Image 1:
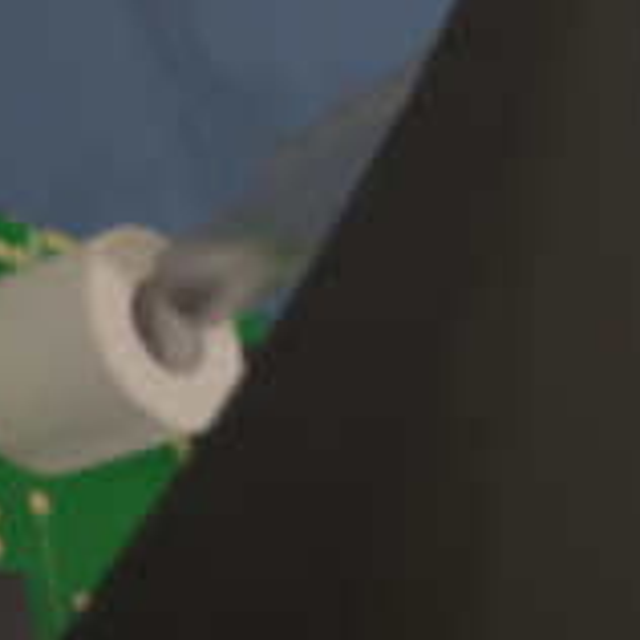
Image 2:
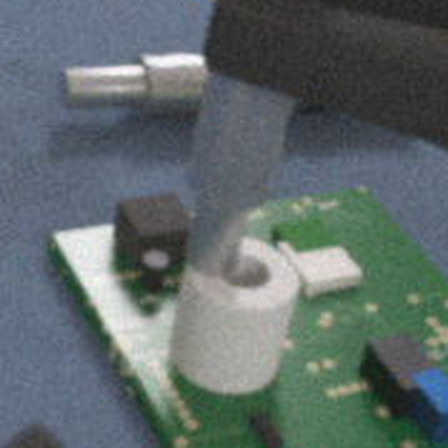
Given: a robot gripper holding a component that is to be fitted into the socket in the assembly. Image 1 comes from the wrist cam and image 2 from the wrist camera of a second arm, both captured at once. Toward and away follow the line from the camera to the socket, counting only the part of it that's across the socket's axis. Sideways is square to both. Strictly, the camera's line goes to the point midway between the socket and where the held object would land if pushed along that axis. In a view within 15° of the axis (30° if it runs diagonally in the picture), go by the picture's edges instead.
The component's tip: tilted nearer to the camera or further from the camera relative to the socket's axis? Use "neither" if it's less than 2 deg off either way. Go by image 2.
Further
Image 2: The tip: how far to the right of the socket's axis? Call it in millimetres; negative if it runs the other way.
-5.0
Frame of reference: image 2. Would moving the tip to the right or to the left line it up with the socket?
Right
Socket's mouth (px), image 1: (168, 325)
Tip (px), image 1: (191, 285)
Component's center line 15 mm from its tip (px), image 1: (322, 208)
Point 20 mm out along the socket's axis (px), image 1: (371, 241)
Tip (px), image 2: (211, 259)
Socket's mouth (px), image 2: (243, 270)
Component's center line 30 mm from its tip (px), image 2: (246, 102)
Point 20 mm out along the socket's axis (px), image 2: (270, 160)
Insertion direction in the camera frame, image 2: [-0.15, 0.85, 0.51]
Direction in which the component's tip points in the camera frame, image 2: [-0.12, 0.79, 0.60]
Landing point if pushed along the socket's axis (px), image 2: (210, 262)
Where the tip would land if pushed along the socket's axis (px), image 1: (186, 287)
